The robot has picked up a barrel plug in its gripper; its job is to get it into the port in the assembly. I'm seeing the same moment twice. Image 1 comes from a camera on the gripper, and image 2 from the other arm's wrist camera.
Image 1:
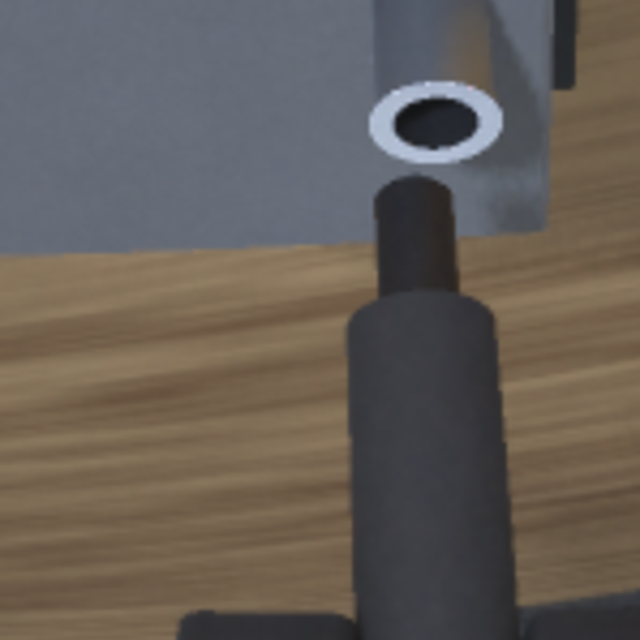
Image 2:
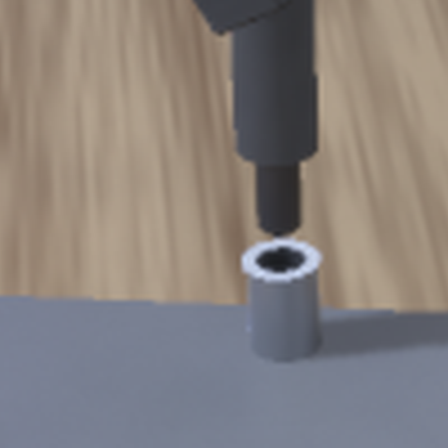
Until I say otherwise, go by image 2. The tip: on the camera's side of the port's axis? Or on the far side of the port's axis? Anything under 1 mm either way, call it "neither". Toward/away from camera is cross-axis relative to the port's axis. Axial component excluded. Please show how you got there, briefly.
Image 2: tip at [279, 228], port at [280, 260]
Image 1: tip at [413, 190], port at [435, 123]
Let g be the gap along the axis, d the offset away from image 2's camera, and s the offset to the right in image 2
s ≈ 0.1 mm
In image 2 it looks 3.7 mm out along the axis: 0.86 g + 0.5 d = 3.7
In image 1 it looks -1.8 mm across the axis (right is positive): 0.98 d + 0.18 s = -1.8
Solving: g = 5.4 mm, d = -1.9 mm
Answer: camera's side
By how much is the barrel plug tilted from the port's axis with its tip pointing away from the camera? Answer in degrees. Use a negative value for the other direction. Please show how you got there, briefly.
Tip at [279, 228]
20 mm back along its center line: [274, 77]
If it were straight, that would be at [270, 78]
The difference has a component of 0.9 px away from the camera
At about 3.91 px/mm, that's 0.9 / 3.91 = 0.2 mm
Its tail end leans asin(0.2 / 20) = 1° that way, so its tip points towards the camera
Answer: -1
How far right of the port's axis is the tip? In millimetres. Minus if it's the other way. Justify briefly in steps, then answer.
Tip at [279, 228], port at [280, 260]
Gap along the axis ≈ 5.4 mm
Pushed straight in, it lands at [282, 267]
Its miss has a component of 1.0 px right
Scale that way ≈ 8.23 px/mm
Offset = 1.0 / 8.23 = 0.1 mm
Answer: +0.1
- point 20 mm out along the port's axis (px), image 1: [447, 368]
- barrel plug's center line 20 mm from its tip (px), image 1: [427, 450]
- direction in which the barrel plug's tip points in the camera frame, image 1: [-0.02, -0.73, 0.68]
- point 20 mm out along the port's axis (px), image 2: [271, 112]
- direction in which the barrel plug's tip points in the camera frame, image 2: [-0.02, 0.81, 0.59]
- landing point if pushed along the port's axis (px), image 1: [410, 128]
